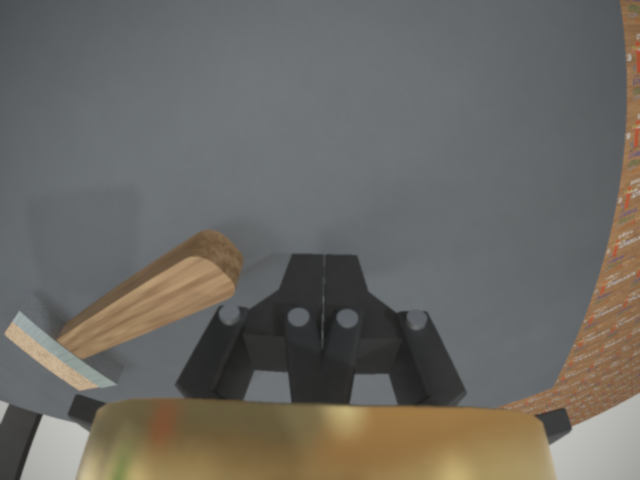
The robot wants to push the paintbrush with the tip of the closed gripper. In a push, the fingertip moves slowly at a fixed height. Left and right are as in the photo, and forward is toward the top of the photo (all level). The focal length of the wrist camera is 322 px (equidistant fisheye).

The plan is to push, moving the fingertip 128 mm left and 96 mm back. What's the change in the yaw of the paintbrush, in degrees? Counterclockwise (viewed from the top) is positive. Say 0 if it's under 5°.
-15
